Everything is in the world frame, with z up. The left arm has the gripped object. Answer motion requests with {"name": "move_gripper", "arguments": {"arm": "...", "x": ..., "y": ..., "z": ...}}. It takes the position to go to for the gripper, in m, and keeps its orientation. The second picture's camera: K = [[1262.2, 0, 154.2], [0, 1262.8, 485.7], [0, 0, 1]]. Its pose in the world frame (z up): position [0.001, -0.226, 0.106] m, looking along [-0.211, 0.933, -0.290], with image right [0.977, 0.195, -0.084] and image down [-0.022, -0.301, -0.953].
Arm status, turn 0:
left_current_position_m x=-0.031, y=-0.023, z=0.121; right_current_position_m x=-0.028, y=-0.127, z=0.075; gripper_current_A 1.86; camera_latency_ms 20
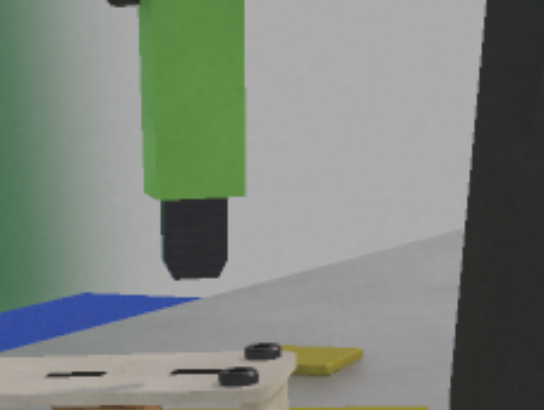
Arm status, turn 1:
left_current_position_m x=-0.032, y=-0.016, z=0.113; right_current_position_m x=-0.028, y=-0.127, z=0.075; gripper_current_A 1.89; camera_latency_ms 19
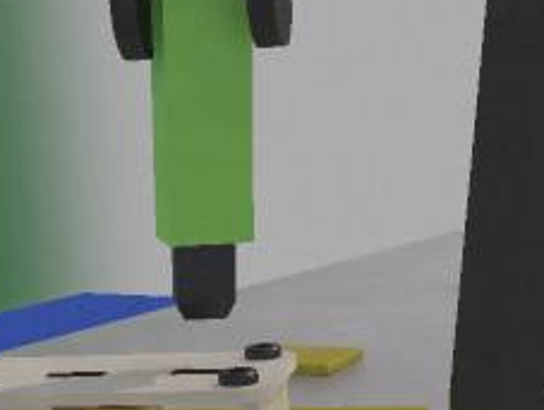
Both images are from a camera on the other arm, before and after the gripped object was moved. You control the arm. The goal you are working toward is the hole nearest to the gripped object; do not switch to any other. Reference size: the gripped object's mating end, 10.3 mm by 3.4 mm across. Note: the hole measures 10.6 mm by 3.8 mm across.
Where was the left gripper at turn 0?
x=-0.031, y=-0.023, z=0.121
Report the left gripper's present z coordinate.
0.113
